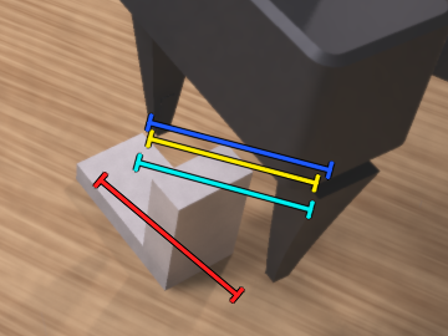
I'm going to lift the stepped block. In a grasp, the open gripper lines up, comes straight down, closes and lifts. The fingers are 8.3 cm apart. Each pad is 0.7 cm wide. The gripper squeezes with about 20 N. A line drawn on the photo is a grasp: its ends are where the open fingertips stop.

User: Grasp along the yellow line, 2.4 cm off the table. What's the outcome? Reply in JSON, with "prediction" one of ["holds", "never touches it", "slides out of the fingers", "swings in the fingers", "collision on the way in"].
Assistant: {"prediction": "never touches it"}
